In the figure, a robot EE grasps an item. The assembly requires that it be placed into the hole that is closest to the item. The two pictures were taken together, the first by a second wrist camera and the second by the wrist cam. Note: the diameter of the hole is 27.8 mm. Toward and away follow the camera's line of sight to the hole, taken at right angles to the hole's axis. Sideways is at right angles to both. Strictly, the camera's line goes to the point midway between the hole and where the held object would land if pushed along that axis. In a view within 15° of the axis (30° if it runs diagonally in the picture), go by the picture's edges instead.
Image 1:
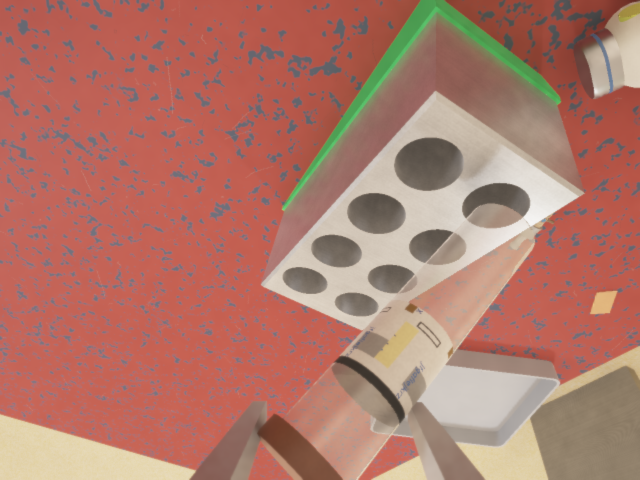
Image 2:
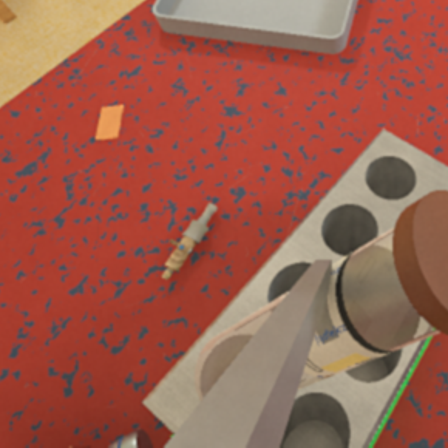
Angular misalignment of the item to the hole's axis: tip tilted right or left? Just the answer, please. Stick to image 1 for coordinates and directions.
Right
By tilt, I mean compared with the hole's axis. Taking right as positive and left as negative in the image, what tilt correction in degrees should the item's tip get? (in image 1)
-31°
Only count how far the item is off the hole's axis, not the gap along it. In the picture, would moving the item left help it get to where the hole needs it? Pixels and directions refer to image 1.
Yes
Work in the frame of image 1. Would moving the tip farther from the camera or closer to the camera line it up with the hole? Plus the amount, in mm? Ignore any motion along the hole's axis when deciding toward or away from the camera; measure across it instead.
Farther, 3.8 mm
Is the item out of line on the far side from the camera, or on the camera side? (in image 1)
On the camera side, 3.8 mm.
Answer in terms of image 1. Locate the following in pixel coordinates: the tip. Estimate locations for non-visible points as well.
[501, 230]
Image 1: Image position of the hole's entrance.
[495, 206]
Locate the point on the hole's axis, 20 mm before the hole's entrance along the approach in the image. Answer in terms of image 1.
[499, 241]
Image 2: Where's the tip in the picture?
[230, 372]
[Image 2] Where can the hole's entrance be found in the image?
[237, 372]
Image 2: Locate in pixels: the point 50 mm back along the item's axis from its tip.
[306, 333]
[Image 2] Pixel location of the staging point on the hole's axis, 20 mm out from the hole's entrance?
[232, 357]
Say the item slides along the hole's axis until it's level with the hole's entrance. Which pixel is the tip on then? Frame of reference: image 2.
[235, 384]
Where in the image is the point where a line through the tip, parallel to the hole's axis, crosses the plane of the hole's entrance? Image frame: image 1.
[498, 200]
